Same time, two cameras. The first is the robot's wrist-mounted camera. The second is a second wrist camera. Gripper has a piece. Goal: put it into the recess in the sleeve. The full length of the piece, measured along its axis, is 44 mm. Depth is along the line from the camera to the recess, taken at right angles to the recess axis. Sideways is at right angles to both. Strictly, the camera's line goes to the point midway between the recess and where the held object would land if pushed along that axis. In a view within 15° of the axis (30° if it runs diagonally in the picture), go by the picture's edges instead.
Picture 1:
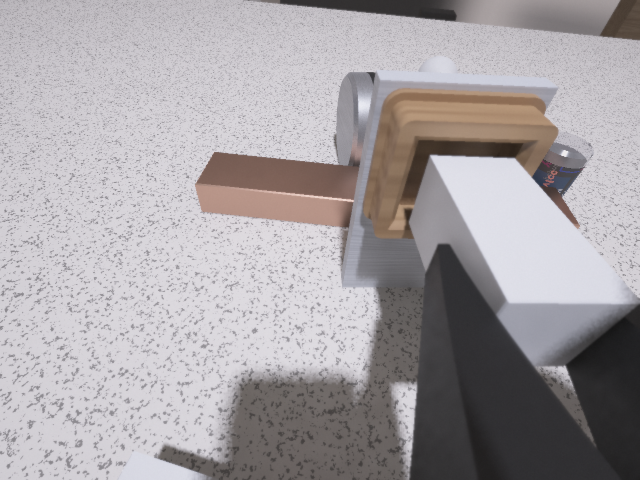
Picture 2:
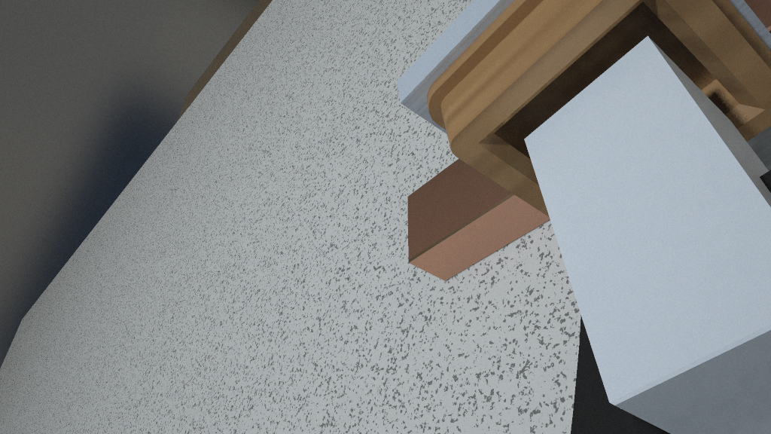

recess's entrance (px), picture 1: (455, 190)
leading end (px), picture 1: (457, 192)
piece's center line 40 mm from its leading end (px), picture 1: (529, 320)
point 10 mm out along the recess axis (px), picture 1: (467, 214)
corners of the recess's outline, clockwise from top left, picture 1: (420, 144), (527, 147), (482, 226), (395, 224)
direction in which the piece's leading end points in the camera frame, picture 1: [-0.03, -0.69, 0.72]
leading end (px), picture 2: (625, 128)
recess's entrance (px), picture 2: (621, 126)
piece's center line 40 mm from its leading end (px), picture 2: (750, 361)
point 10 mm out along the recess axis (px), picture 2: (646, 170)
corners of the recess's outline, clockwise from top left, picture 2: (496, 141), (648, 8), (746, 111), (600, 214)
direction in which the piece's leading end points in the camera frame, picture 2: [-0.03, -0.69, 0.72]
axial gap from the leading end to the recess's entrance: 0.8 mm
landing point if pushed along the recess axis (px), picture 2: (623, 125)
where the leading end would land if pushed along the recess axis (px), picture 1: (456, 190)

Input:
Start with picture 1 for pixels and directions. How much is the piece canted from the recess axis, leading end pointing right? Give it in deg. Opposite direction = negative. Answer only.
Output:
-1

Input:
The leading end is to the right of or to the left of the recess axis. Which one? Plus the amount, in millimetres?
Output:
right, 0.2 mm

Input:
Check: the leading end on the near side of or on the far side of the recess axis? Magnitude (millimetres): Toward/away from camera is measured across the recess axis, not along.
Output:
far side, 0.3 mm

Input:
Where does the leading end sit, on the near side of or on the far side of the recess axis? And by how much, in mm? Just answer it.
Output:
far side, 0.3 mm

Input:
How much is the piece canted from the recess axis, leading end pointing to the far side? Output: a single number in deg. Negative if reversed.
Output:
3

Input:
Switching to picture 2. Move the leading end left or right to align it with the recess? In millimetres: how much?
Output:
left, 0.4 mm

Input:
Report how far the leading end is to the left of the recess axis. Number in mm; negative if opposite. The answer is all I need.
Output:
-0.4
